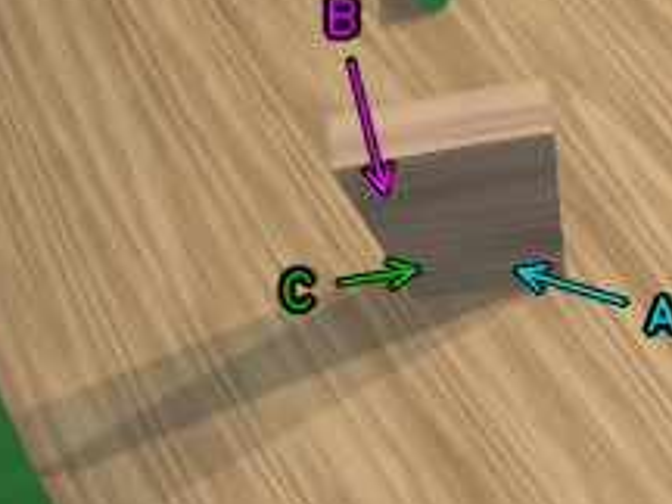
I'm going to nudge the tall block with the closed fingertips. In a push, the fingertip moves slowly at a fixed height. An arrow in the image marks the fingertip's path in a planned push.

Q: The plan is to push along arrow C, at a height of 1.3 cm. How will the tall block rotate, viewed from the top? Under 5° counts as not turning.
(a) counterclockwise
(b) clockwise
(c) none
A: c
